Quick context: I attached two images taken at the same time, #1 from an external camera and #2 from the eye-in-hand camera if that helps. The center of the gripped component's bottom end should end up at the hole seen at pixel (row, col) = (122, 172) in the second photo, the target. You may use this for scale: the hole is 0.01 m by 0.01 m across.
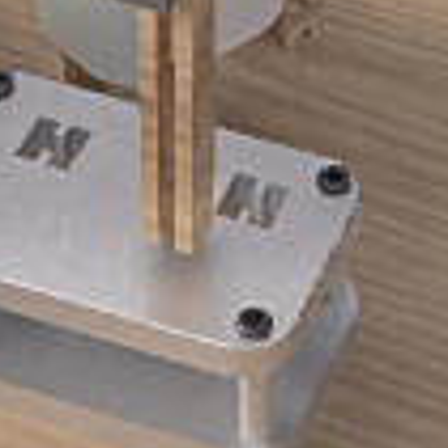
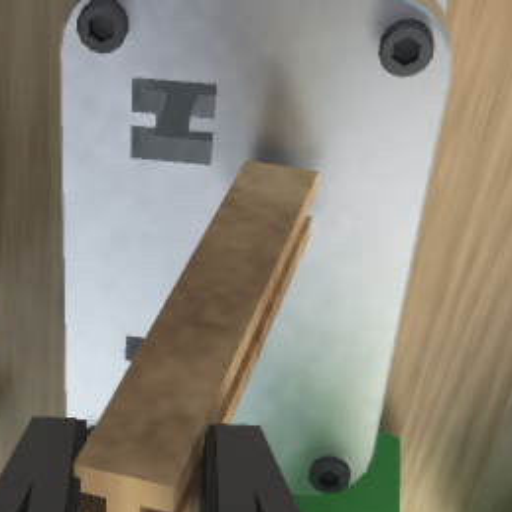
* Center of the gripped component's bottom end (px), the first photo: [178, 232]
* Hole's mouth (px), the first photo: [252, 201]
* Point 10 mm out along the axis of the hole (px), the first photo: [252, 155]
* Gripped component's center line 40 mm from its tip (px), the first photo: [176, 16]
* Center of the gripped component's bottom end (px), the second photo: [277, 199]
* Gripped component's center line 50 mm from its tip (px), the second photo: [152, 453]
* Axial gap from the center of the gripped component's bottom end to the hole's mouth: 2.9 mm
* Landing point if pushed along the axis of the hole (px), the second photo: [279, 189]
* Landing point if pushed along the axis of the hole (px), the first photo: [179, 245]

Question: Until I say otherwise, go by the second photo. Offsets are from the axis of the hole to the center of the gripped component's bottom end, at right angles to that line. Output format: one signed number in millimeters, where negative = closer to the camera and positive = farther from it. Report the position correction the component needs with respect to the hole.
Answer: -4.5

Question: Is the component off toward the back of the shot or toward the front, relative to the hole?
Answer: Toward the back

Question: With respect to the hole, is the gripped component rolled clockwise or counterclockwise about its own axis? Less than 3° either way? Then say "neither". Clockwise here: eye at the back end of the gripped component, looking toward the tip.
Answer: neither

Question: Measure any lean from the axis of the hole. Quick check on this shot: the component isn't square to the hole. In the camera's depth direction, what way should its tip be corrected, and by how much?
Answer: Away from the camera, 3°

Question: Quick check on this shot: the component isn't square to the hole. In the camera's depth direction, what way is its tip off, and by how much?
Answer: Toward the camera, 3°
